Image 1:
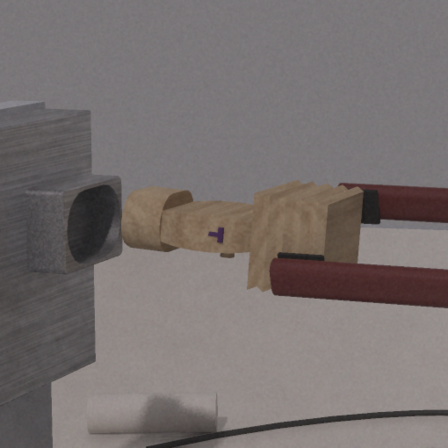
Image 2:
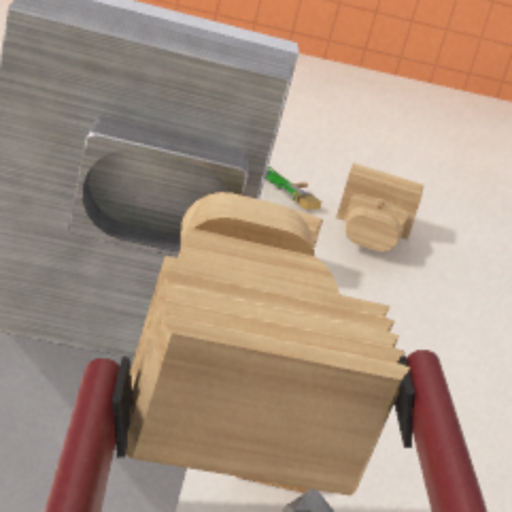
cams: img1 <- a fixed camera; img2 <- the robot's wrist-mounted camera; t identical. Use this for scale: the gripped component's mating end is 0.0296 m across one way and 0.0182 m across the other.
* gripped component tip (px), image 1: (138, 216)
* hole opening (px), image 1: (94, 223)
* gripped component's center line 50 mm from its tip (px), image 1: (291, 235)
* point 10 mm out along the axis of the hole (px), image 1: (124, 225)
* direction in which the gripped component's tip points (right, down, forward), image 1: [-0.96, -0.10, 0.27]
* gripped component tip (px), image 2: (246, 232)
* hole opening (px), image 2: (157, 202)
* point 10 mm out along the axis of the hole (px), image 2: (153, 219)
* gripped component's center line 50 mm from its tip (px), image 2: (260, 362)
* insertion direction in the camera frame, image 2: [-0.08, -0.39, 0.92]
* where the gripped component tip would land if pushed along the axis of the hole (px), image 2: (246, 224)
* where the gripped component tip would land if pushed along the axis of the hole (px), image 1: (126, 215)
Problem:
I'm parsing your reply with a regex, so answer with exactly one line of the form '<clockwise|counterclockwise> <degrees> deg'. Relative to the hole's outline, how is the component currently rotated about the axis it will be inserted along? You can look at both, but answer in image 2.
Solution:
clockwise 3 deg
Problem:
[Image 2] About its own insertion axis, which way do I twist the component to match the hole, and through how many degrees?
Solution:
Counterclockwise, through 3 degrees.
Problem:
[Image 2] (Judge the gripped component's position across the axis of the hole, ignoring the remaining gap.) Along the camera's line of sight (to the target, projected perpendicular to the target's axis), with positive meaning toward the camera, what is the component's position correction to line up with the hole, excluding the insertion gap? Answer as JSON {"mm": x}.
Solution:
{"mm": 3}
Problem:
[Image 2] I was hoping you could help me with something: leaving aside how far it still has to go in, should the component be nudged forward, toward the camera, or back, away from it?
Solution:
forward
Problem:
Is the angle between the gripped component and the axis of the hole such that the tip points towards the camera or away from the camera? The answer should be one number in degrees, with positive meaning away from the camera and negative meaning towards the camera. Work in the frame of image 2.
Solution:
-5
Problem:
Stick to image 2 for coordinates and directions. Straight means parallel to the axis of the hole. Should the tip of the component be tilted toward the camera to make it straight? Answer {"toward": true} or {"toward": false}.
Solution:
{"toward": false}
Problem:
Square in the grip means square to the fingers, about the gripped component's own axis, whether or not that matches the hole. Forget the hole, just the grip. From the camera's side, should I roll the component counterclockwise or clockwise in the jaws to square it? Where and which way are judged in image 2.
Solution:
counterclockwise
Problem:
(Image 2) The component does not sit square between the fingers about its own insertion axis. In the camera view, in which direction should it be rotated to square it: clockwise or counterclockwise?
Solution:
Counterclockwise
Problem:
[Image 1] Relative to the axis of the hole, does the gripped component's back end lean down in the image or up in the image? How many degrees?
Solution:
down, 4°
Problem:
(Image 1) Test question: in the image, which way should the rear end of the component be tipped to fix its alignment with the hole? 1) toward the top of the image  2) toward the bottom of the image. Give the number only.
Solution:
1
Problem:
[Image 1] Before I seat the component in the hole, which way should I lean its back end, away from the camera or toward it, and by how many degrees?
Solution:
Toward the camera, by 5 degrees.
